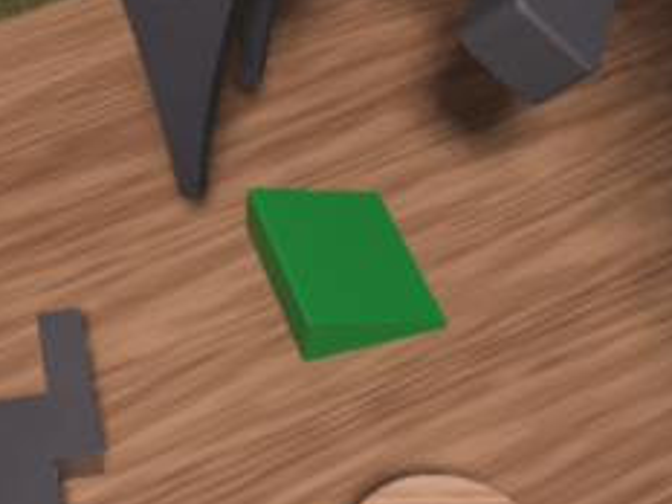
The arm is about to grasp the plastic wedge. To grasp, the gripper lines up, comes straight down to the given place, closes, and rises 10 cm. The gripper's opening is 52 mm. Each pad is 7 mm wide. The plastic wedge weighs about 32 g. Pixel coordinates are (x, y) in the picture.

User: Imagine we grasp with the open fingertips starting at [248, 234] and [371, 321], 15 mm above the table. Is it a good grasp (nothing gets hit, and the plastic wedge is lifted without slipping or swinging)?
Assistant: No
